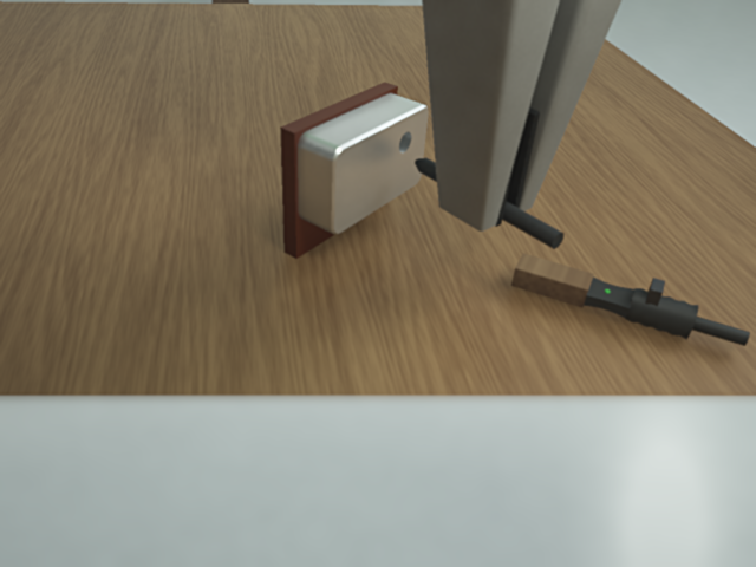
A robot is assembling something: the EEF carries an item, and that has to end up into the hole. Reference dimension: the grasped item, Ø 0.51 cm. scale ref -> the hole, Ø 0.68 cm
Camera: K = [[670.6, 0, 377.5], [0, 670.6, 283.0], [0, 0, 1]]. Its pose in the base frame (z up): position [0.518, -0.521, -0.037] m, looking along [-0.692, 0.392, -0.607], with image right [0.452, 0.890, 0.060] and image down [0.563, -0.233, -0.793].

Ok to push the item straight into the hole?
No. Swing the item's tail end 6.0 deg toward the top of the picture and 10.2 deg further from the camera, pivoting on its tip. Shift the item 4 mm toward the top of the picture and 2 mm nearer to the camera. Then push it straight in.
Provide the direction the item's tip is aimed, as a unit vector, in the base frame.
[-0.97, -0.24, 0.00]
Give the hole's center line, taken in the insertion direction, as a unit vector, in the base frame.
[-0.90, -0.44, 0.00]
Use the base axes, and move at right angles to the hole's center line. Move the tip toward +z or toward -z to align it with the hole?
+z
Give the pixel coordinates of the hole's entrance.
[405, 142]
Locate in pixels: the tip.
[417, 161]
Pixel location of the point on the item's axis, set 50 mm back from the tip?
[542, 232]
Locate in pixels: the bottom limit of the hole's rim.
[401, 152]
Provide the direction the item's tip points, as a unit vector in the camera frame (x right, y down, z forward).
[-0.66, -0.49, 0.57]
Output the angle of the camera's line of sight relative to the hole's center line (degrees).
60.5 deg
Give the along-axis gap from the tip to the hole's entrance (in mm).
5 mm
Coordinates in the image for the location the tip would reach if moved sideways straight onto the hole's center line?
[418, 147]
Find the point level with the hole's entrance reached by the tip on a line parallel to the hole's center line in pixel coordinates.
[404, 156]
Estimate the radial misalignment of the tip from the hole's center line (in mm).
5 mm
